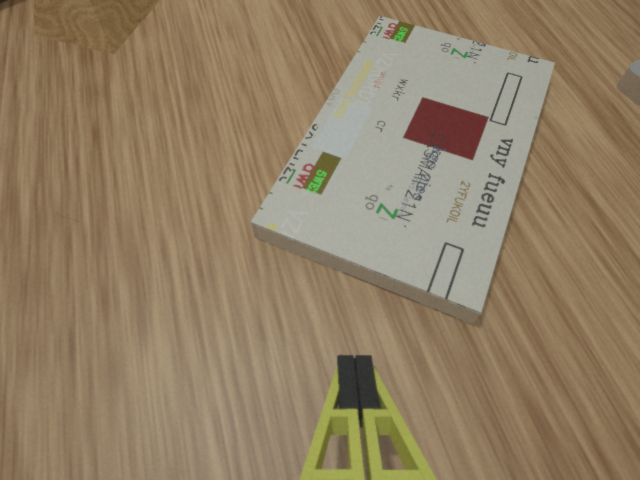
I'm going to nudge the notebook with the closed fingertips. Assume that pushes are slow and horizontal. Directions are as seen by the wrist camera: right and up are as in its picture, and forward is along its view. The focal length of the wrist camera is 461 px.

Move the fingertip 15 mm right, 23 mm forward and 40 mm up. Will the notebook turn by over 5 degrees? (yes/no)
no

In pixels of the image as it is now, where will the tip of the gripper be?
[389, 241]

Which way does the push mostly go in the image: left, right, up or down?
up

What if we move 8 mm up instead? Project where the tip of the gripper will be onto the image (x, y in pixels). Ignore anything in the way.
[354, 340]

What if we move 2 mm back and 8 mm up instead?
[354, 340]

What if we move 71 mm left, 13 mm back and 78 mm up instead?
[119, 112]
